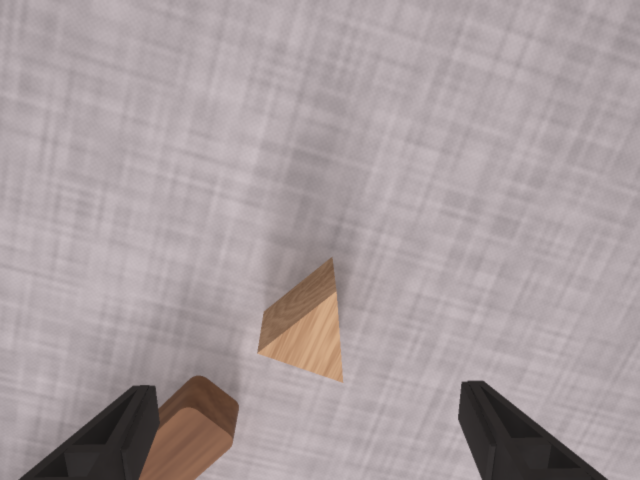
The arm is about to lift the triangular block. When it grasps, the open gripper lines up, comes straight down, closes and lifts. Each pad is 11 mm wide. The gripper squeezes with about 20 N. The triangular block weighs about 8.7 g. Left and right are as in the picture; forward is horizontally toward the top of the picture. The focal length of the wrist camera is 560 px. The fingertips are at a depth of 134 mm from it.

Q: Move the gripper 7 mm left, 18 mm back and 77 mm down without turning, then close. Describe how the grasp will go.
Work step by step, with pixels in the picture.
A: Open fingertips: (194, 318) and (384, 316)
Their height above the table: 3 mm
Way in: clear.
The fingers overlap it by 27 mm from their tips.
Width at the pads: 27 mm
Once gripped, the pads press on it head-on.
Weight: about 8.7 g
Center of mass: (311, 321), 7 mm horizontally from the middle of where it's gripped
The pads can hold that.
Answer: It's held firmly, and lifts cleanly.
